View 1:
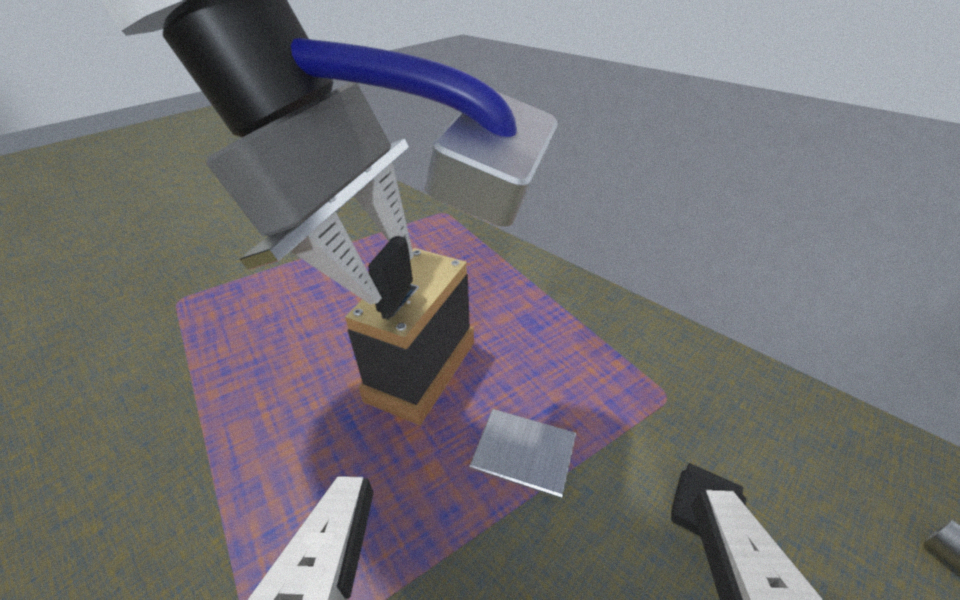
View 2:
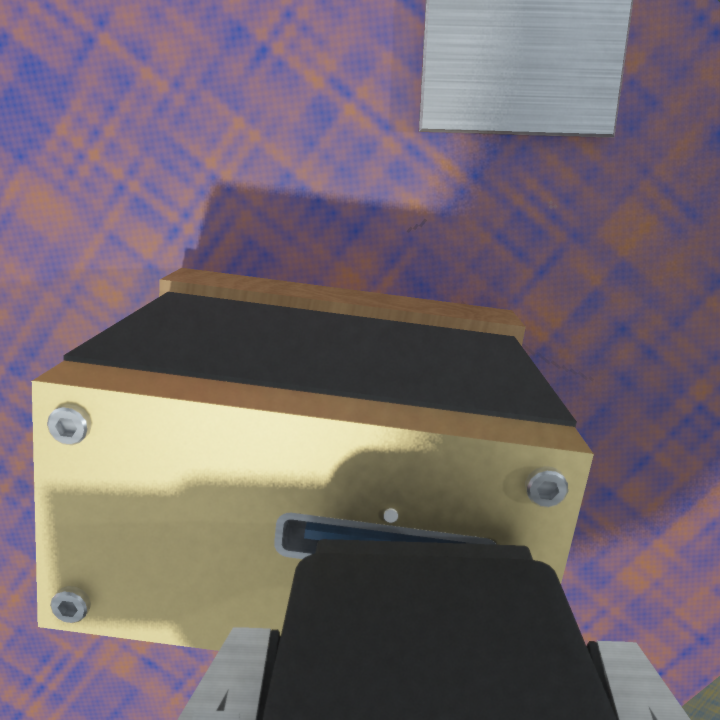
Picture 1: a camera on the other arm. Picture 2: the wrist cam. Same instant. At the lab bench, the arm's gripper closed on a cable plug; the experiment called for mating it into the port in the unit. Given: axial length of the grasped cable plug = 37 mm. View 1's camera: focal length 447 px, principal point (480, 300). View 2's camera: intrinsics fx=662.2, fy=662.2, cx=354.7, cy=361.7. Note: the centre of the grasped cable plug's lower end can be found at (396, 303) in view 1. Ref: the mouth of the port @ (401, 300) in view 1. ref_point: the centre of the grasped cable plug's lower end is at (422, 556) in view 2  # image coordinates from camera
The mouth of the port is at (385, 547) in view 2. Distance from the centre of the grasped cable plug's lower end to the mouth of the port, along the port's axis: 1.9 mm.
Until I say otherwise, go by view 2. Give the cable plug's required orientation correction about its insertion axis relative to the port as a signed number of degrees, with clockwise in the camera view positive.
6°
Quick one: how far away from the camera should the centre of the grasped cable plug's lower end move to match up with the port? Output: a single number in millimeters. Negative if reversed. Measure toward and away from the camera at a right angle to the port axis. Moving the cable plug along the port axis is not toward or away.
0
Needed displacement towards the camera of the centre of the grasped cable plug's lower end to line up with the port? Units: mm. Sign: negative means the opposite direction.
0
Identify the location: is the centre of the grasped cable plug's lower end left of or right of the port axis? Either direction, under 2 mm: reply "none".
Right
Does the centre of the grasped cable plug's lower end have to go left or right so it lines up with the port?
Left
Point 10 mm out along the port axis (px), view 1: (399, 287)
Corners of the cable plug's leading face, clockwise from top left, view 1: (404, 287), (411, 288), (389, 320), (381, 318)
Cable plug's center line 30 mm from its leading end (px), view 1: (389, 261)
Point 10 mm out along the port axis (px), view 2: (385, 590)
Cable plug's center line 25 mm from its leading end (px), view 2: (434, 692)
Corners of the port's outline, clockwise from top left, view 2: (284, 518), (492, 545), (485, 576), (281, 549)
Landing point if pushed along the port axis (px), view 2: (421, 548)
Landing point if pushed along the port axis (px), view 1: (397, 305)
